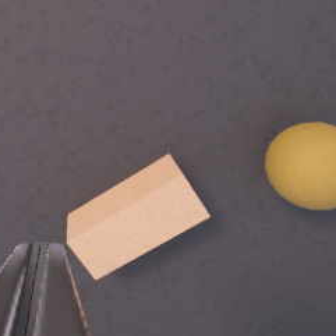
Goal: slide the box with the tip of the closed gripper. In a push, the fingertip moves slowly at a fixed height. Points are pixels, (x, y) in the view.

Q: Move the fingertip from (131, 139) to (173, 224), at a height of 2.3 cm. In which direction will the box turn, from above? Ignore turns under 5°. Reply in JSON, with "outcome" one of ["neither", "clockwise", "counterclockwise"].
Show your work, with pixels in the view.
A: In the view, it goes mostly down.
The center of mass is at (133, 215).
The push's line passes right of the center of mass.
Pushing down, right of the center of mass, turns it clockwise.
Answer: {"outcome": "clockwise"}
